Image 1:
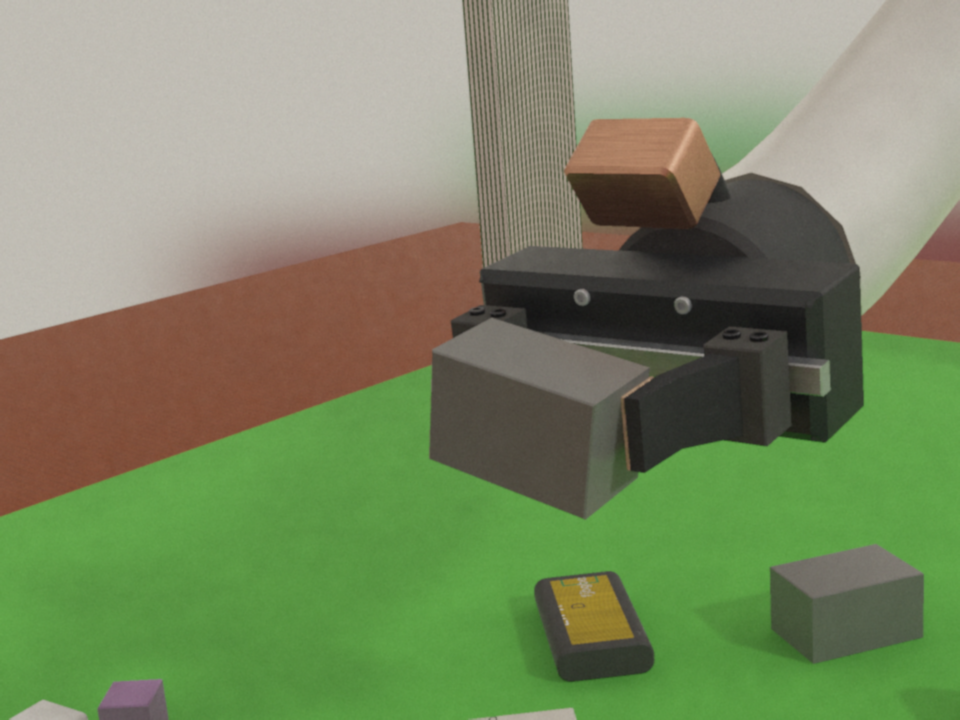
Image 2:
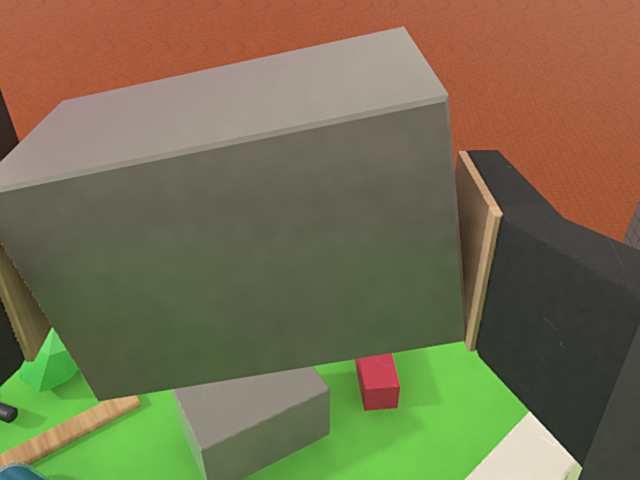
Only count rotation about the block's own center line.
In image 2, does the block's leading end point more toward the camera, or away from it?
Away

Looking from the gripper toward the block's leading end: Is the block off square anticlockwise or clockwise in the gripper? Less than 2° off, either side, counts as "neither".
Anticlockwise
